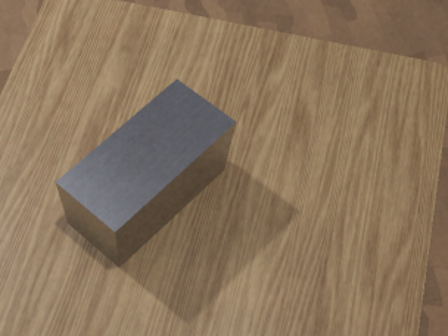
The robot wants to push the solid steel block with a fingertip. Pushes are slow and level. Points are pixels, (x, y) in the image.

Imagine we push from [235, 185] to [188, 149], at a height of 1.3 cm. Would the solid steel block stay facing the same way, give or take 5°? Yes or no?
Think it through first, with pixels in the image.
In the image, it goes mostly left.
The center of mass is at [147, 175].
The push's line passes above the center of mass.
Pushing left, above the center of mass, turns it counterclockwise.
Answer: No
